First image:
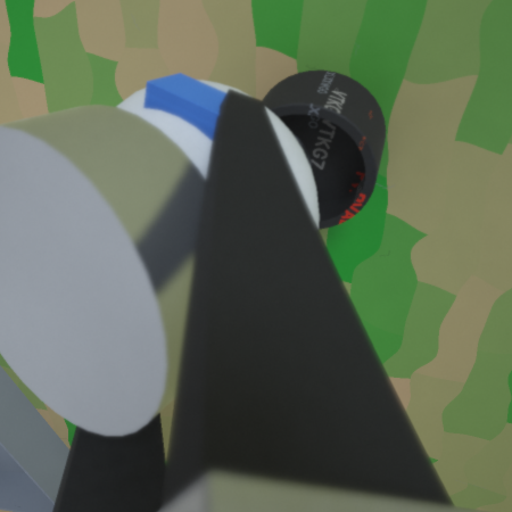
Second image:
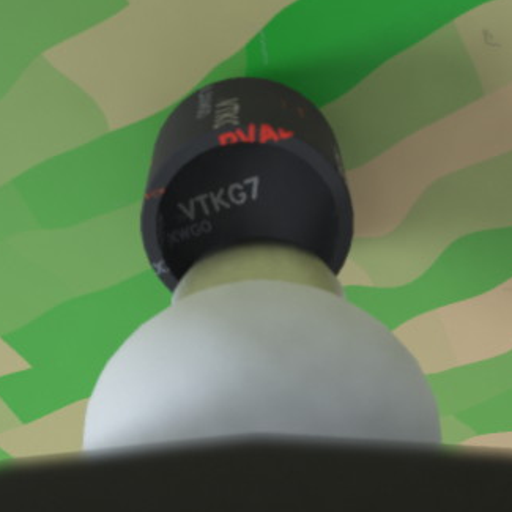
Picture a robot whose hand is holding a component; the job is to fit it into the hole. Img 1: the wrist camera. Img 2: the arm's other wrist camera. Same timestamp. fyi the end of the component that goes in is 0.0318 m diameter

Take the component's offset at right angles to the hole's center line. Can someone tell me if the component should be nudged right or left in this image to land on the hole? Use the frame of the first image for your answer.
It should be nudged right.

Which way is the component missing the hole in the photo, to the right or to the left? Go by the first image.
It's missing it to the left.

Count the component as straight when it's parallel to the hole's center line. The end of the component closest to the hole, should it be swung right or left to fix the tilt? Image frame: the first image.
It should be swung left.

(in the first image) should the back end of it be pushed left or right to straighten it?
right

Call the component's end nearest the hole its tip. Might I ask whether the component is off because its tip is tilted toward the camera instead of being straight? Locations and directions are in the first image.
No
